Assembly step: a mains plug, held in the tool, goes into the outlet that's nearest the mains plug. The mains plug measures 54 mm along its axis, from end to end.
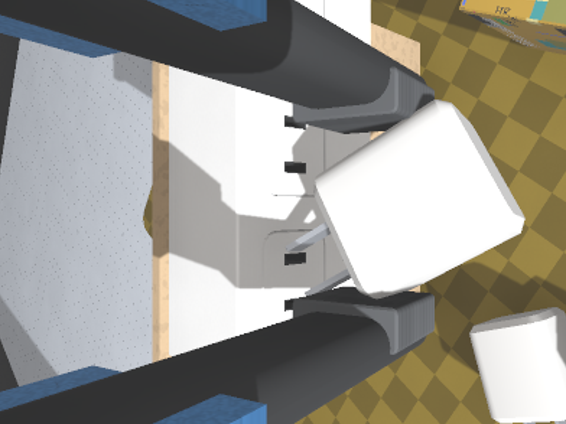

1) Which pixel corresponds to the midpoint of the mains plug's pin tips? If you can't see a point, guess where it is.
[301, 271]
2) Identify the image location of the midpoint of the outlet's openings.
[295, 281]
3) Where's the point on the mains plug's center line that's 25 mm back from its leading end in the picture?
[382, 225]
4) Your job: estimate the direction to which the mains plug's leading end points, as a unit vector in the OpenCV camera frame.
[-0.81, 0.49, 0.32]
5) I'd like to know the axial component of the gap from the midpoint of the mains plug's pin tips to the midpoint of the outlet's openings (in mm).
12
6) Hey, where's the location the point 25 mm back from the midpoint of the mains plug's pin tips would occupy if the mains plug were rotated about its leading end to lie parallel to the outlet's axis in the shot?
[376, 281]
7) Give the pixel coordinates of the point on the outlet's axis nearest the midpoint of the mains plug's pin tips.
[324, 285]
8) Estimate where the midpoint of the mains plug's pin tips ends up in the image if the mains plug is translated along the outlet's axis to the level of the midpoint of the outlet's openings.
[272, 268]
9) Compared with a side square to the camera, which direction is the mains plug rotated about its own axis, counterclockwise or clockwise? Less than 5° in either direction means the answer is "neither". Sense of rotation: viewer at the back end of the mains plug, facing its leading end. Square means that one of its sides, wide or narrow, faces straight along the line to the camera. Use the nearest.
clockwise
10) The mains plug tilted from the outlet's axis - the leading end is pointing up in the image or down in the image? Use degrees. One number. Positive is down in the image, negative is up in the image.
32
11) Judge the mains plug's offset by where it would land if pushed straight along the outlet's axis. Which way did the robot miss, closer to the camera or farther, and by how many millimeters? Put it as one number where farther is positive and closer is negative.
-9 mm
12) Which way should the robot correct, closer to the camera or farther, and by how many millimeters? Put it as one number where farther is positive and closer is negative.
+9 mm
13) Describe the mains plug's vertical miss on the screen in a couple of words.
Too far up
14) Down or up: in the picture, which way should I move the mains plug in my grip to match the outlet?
down
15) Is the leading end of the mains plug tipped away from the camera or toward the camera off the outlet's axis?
toward
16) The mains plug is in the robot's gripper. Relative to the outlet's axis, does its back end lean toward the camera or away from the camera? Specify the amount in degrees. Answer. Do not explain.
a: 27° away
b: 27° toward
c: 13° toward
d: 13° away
d
